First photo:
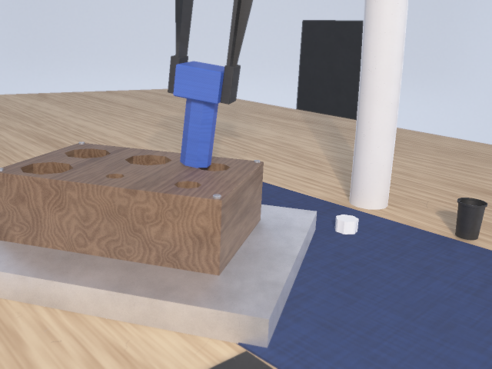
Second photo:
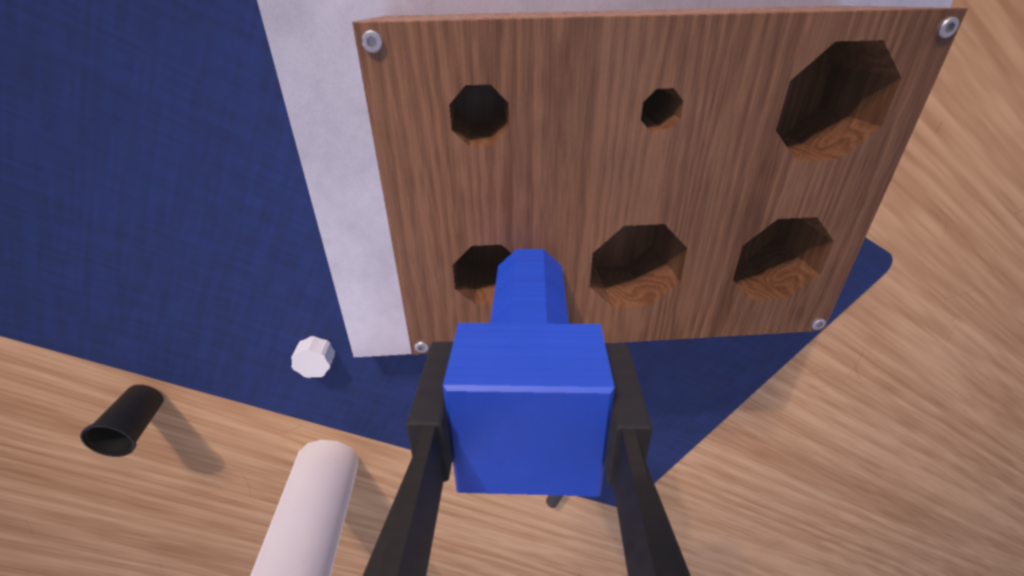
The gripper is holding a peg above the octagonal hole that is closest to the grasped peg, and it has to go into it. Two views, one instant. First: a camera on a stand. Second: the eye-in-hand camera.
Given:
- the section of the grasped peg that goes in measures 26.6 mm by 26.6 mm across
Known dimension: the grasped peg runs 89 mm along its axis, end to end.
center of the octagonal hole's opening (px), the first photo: [213, 167]
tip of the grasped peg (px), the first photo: [195, 162]
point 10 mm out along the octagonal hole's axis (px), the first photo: [213, 156]
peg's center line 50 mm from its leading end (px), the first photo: [201, 110]
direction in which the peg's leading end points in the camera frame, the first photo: [-0.14, 0.93, 0.33]
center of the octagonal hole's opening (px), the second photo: [488, 275]
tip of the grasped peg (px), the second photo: [529, 277]
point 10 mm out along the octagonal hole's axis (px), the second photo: [488, 288]
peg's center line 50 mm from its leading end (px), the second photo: [529, 351]
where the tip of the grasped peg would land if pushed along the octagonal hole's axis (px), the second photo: [529, 275]
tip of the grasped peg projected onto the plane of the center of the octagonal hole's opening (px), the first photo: [195, 164]
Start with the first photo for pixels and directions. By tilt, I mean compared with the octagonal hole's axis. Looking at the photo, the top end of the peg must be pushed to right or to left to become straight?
left
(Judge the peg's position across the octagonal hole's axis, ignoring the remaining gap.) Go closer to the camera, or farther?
Closer.
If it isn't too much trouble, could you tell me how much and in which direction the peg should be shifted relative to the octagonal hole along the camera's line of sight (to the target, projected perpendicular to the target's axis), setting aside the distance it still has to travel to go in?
6.5 mm toward the camera
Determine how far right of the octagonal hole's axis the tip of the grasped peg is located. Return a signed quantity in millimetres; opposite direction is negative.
-16.5
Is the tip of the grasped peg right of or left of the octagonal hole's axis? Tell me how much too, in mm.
left, 16.5 mm
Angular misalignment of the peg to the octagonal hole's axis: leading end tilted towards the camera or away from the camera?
away
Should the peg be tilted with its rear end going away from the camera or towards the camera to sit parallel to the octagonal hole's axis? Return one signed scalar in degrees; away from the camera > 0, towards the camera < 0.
4
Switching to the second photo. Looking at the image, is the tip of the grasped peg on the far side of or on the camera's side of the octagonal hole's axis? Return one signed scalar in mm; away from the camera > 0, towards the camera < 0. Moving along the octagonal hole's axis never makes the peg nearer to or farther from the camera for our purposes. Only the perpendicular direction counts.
2.3
